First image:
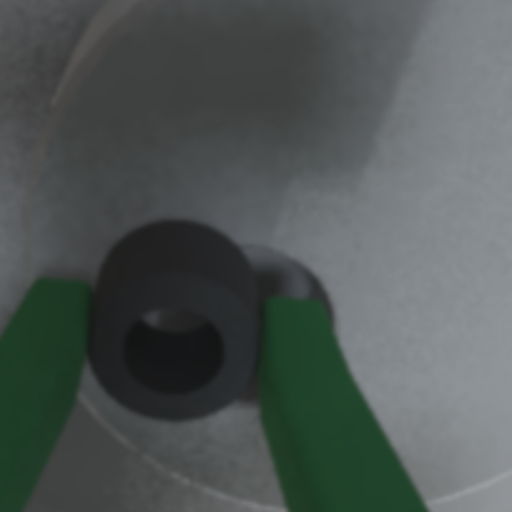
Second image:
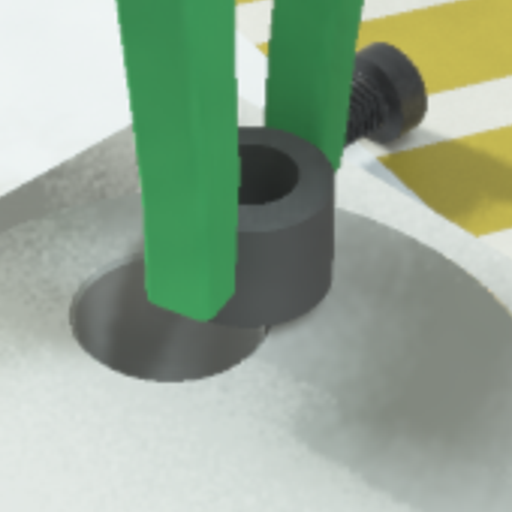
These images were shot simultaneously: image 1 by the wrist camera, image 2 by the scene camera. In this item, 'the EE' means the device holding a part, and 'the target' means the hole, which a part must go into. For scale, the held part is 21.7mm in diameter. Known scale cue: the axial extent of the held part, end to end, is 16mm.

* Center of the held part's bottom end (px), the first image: [175, 291]
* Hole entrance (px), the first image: [245, 329]
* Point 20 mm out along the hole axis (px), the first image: [249, 406]
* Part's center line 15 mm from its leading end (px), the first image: [173, 347]
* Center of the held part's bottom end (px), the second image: [249, 272]
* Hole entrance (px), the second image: [170, 313]
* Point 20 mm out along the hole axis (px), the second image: [171, 189]
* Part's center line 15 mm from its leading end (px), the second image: [250, 180]
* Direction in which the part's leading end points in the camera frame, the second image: [-0.02, 0.85, 0.53]
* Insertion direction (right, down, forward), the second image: [-0.04, 0.85, 0.53]
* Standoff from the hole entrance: 2 mm
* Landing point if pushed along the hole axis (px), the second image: [249, 283]
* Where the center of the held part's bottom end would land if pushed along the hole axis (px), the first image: [176, 285]

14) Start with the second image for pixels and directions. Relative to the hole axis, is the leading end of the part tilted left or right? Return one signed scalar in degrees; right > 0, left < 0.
1

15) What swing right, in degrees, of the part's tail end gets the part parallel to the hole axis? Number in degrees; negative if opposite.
1

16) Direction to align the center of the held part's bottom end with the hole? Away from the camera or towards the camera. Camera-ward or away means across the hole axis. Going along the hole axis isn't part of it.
Towards

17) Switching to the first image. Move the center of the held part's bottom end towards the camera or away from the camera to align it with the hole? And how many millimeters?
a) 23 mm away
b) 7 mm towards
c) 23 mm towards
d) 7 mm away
d

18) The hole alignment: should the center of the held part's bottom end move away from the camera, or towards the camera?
Away
